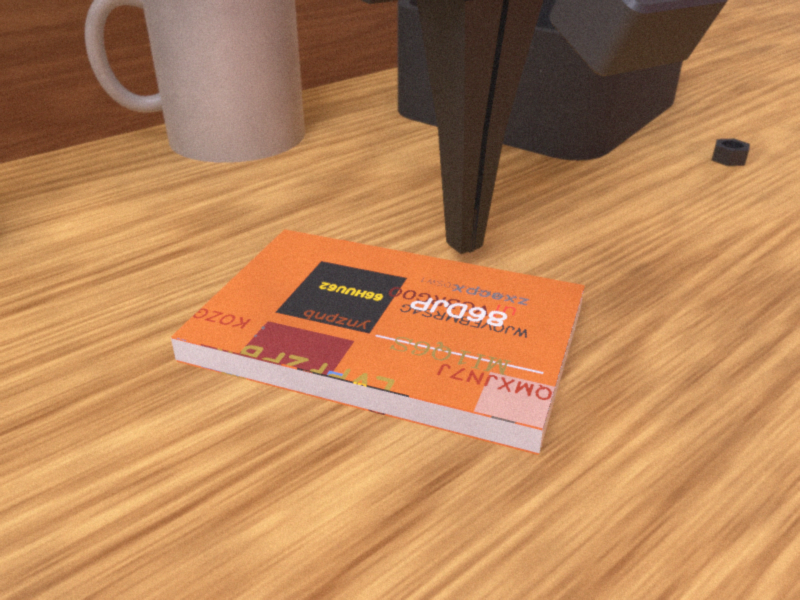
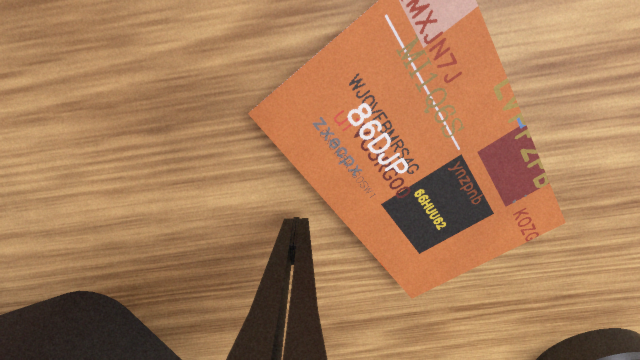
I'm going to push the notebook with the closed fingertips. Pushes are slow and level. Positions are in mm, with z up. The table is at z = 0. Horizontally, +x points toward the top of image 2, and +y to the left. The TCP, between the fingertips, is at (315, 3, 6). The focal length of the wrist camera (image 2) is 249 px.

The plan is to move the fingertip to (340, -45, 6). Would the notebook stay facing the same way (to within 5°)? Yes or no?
Yes

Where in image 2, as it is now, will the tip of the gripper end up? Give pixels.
(389, 185)

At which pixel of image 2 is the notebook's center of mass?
(420, 169)

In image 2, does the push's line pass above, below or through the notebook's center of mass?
Through it

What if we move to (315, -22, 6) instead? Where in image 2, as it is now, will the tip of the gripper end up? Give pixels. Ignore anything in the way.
(342, 225)
